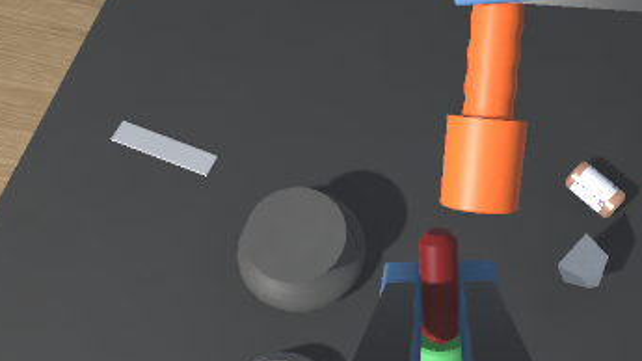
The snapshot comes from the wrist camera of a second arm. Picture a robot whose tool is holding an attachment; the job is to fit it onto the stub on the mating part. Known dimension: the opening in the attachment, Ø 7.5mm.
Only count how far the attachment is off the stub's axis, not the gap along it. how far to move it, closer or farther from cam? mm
closer, 9.8 mm
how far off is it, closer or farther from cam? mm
farther, 9.8 mm
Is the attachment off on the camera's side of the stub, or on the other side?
the other side
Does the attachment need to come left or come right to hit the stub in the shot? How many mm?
Left, 7.6 mm
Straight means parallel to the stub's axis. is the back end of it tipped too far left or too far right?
right
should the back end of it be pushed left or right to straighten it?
left
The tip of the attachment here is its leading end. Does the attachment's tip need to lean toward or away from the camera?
It needs to lean away from the camera.
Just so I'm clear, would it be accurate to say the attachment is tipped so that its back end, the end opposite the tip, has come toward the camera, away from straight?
No
